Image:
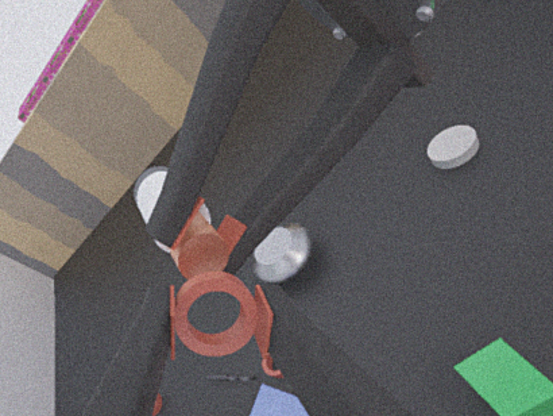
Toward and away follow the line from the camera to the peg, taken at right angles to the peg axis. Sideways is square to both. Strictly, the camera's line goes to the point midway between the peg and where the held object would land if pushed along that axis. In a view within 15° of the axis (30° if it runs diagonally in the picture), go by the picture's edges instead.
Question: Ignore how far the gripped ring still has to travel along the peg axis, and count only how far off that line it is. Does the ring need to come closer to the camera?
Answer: Yes.
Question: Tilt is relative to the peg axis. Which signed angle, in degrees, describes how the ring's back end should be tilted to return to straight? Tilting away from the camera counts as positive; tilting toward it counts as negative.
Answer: +17°
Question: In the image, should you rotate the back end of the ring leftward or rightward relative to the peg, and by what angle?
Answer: Rightward, 4°
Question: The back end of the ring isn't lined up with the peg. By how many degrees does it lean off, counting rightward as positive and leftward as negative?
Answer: -4°
